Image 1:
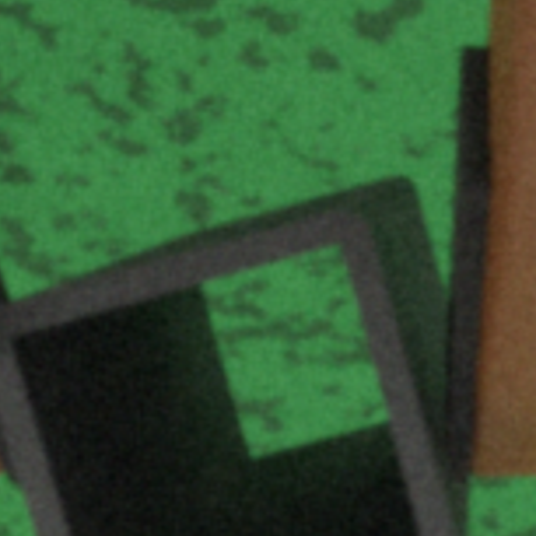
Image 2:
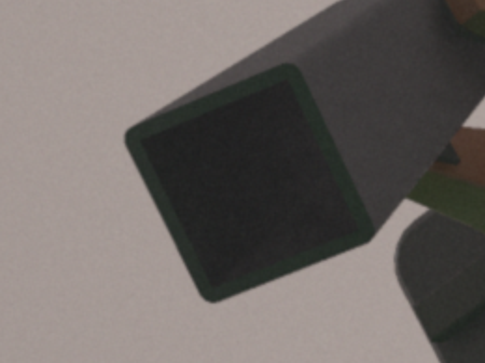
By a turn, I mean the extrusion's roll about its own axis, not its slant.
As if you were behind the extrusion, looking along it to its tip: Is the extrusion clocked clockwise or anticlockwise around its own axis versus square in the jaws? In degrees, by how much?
Anticlockwise, 16°

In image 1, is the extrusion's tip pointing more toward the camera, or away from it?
Away

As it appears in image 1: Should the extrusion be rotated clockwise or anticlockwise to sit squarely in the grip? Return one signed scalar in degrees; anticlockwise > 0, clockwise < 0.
-16
